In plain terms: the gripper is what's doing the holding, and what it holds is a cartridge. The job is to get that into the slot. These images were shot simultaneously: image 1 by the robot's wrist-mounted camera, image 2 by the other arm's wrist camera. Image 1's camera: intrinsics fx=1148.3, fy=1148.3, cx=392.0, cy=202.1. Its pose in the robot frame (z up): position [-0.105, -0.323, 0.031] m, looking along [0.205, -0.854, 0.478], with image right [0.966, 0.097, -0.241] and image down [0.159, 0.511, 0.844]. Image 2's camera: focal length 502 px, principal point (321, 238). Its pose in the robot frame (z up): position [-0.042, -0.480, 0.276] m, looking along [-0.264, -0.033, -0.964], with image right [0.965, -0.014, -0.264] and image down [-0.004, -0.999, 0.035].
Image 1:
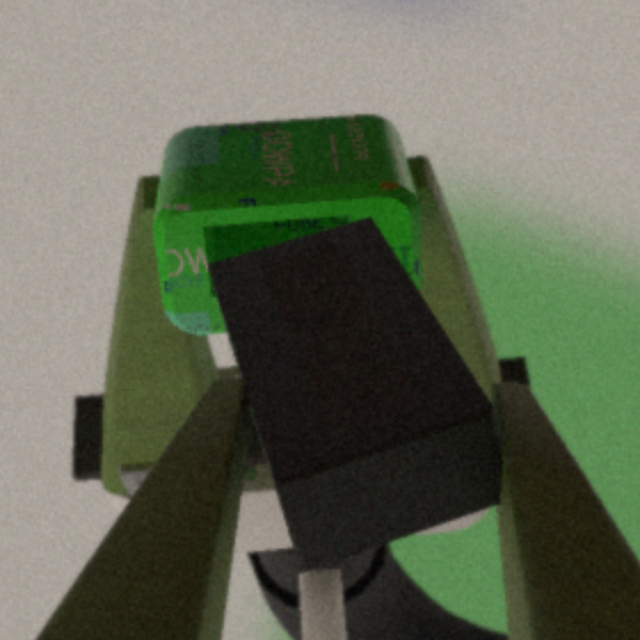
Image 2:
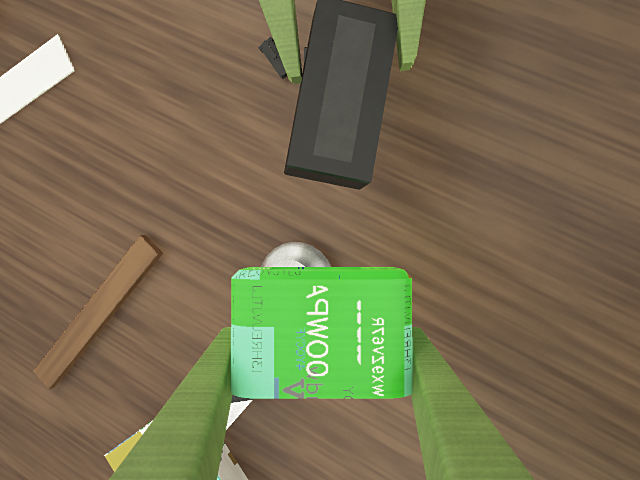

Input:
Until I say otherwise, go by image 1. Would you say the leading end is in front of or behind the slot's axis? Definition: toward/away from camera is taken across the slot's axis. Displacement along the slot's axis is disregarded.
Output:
In front
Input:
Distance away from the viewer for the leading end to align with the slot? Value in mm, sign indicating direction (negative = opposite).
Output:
11.9
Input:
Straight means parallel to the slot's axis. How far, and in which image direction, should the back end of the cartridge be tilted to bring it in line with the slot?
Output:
10° to the left
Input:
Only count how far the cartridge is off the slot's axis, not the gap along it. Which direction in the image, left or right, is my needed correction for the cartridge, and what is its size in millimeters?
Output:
Left, 2.6 mm
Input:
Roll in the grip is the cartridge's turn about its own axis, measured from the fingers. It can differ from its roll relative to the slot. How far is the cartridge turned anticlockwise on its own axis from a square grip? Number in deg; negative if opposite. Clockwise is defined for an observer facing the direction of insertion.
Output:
12
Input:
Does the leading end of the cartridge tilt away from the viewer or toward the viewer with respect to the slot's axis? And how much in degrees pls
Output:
Away, 3 degrees
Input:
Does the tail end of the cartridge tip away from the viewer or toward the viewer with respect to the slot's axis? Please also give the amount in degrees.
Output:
Toward, 3 degrees
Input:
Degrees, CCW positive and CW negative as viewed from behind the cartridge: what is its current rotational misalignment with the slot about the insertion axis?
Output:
8°
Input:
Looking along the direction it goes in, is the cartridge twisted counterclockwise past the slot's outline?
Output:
Yes.
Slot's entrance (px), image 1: (281, 256)
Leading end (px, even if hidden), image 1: (299, 277)
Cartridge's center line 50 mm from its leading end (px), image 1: (391, 478)
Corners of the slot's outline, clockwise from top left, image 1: (202, 226), (353, 214), (357, 285), (211, 297)
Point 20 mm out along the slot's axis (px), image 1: (284, 319)
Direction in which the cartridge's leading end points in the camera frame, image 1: [-0.28, -0.40, 0.87]
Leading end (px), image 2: (325, 179)
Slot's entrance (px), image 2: (315, 268)
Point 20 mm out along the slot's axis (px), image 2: (315, 197)
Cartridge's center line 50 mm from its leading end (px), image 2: (353, 23)
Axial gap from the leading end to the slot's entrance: 26.7 mm
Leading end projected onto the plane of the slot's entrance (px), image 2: (325, 266)
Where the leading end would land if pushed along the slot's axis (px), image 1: (293, 196)
